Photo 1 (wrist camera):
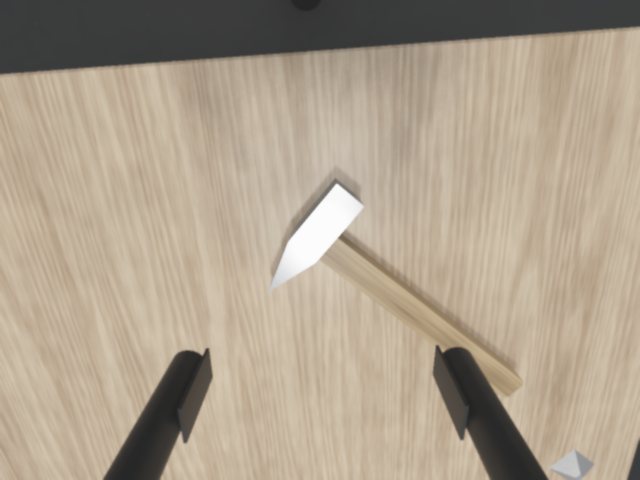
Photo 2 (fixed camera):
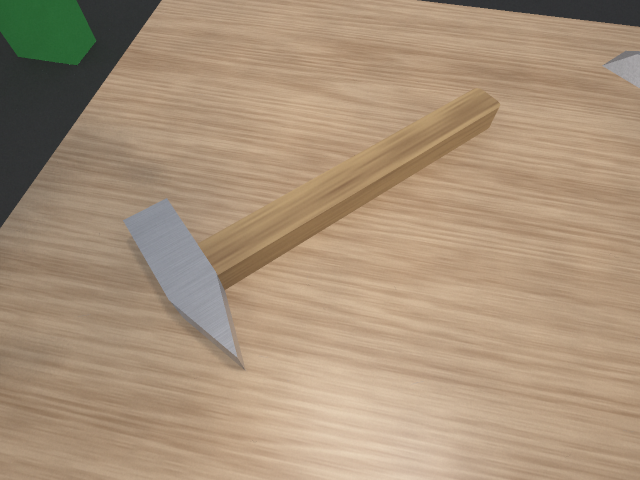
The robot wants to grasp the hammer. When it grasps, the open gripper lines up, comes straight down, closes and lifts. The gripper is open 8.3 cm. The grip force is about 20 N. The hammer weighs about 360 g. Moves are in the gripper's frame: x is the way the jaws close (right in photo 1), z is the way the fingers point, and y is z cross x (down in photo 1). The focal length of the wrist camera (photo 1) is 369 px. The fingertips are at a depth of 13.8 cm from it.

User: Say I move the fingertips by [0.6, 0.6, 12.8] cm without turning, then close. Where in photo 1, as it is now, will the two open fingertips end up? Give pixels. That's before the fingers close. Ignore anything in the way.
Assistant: [270, 251] and [387, 250]

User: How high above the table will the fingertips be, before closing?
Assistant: 2.0 cm

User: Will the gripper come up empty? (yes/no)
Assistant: no

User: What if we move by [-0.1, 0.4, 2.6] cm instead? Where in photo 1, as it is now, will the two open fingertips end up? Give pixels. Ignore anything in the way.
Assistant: [226, 331] and [413, 329]

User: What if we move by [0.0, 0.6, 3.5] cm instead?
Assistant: [233, 324] and [410, 322]

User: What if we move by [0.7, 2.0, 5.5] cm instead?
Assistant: [257, 326] and [413, 324]

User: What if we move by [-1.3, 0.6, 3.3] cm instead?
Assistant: [204, 326] and [384, 324]

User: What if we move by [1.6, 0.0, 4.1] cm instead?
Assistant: [267, 306] and [441, 303]

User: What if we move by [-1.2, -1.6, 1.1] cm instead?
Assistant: [183, 308] and [397, 305]

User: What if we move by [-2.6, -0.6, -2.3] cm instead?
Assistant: [103, 396] and [372, 393]
